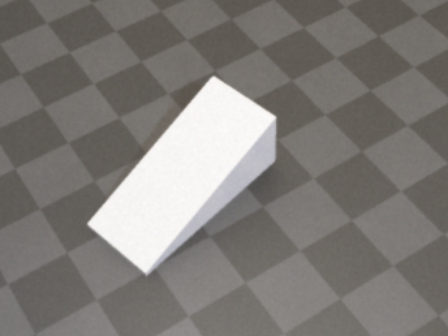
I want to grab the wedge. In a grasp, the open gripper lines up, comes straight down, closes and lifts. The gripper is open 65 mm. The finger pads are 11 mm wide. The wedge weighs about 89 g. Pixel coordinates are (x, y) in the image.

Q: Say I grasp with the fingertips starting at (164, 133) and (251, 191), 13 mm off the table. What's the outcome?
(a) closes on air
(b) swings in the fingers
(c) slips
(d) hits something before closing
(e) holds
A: e
